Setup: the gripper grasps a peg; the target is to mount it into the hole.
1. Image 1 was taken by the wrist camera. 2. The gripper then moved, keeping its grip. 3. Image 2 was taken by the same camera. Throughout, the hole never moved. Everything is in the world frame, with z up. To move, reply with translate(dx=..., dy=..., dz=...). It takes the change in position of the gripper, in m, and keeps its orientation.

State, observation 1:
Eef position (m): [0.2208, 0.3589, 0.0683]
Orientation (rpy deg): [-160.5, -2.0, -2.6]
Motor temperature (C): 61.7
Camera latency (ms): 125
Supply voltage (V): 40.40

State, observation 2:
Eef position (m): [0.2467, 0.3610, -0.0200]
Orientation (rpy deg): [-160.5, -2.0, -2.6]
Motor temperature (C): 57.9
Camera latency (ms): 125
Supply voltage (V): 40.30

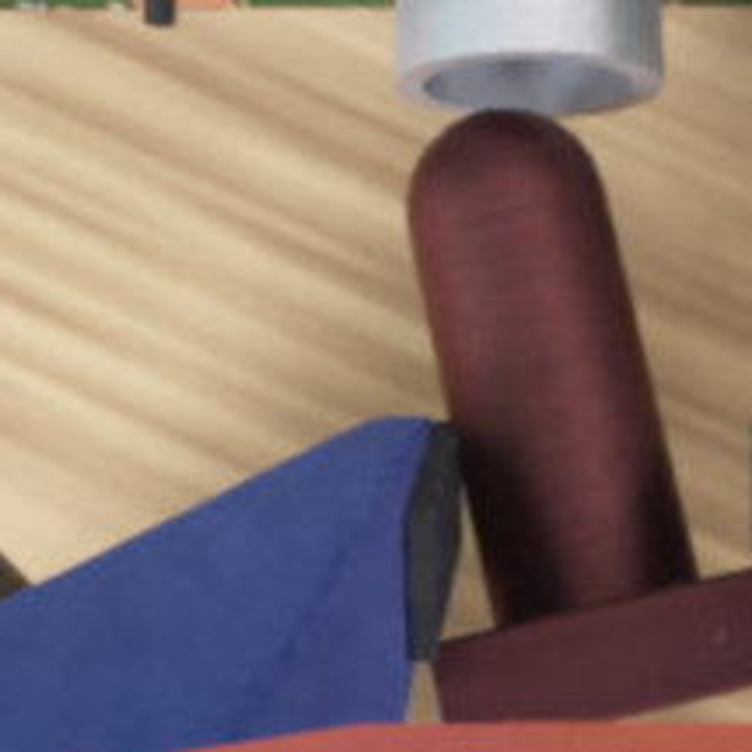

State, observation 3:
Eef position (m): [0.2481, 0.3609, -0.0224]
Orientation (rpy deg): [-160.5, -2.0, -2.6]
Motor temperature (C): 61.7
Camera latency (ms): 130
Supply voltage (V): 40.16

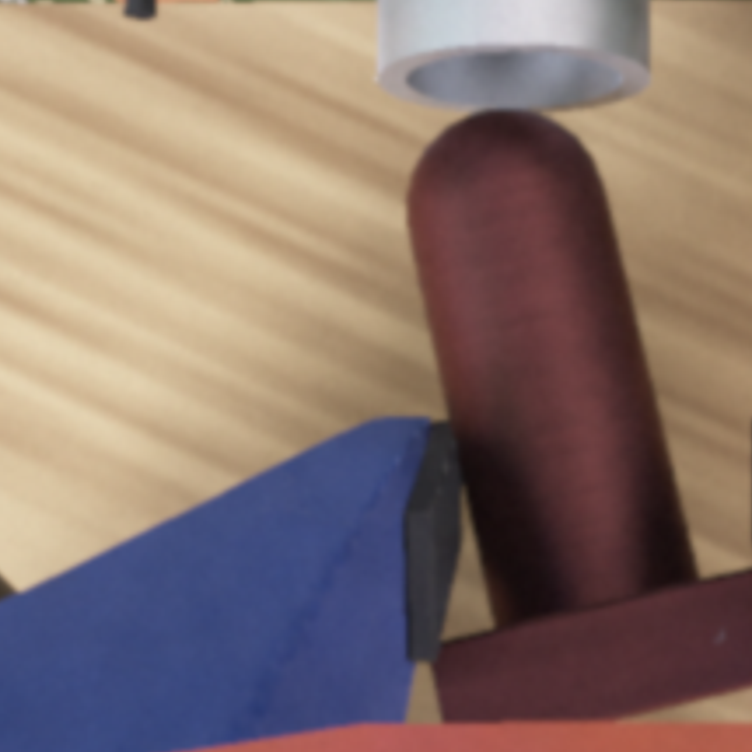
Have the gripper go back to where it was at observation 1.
translate(dx=-0.0273, dy=-0.0020, dz=0.0907)
